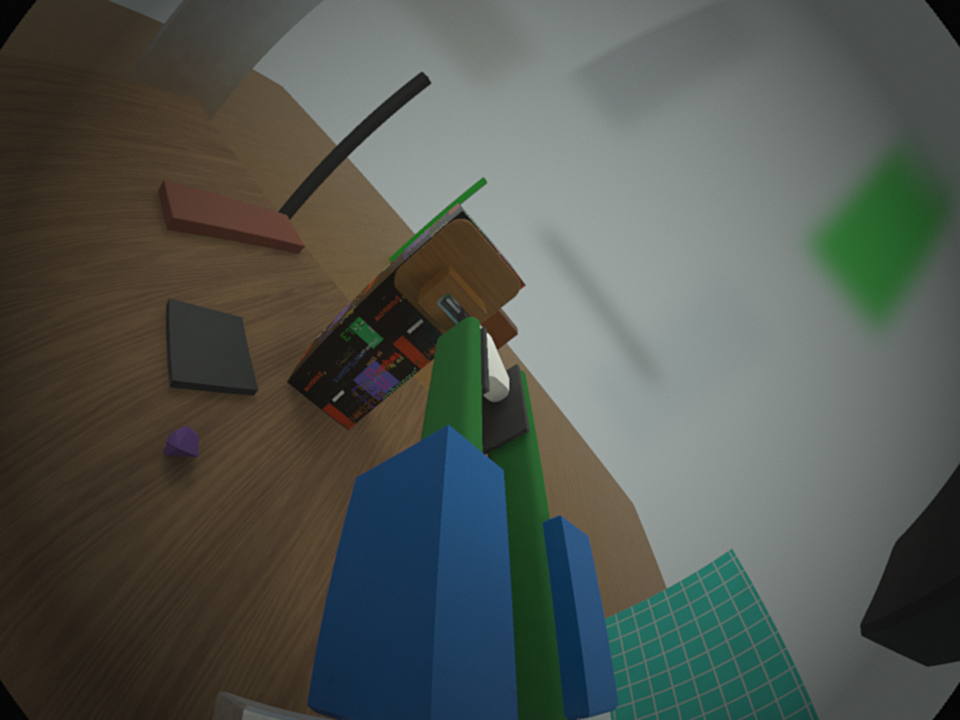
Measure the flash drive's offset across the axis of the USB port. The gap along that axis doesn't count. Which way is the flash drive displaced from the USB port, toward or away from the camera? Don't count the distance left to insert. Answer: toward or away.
away
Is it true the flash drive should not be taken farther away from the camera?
Yes
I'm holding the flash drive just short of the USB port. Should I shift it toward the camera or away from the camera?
I should shift it toward the camera.
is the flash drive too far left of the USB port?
no
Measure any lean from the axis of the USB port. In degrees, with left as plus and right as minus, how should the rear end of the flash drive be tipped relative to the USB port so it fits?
+6°
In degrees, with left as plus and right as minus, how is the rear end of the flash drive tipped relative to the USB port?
-6°
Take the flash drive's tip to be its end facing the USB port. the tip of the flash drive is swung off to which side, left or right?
left
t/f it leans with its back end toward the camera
false
